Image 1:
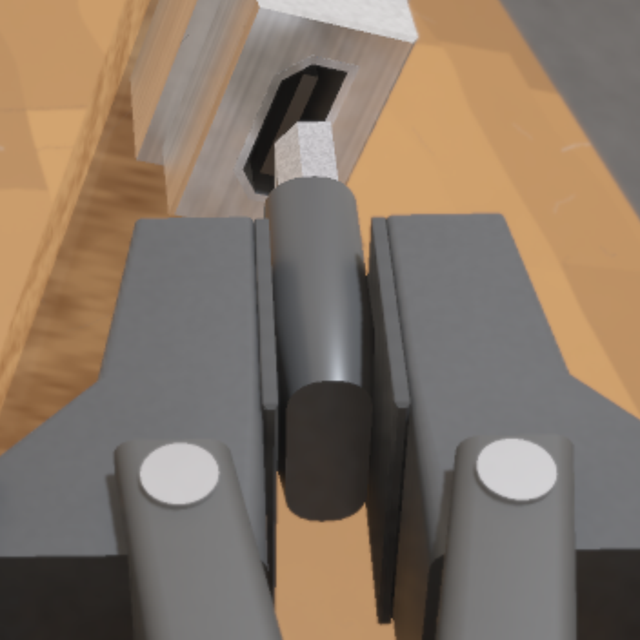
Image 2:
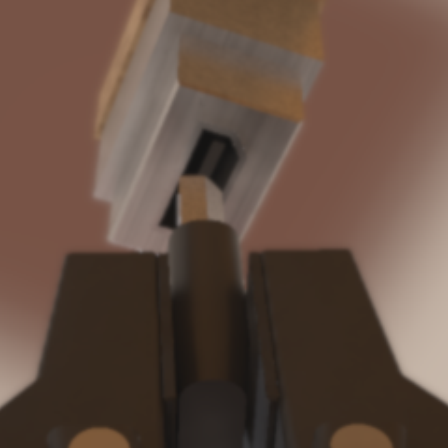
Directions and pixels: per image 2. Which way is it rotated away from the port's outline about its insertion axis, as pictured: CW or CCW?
CCW
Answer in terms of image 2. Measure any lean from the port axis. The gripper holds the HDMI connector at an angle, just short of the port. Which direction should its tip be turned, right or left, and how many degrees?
Right, 3 degrees
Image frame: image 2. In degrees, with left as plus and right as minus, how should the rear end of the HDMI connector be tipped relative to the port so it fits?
+3°
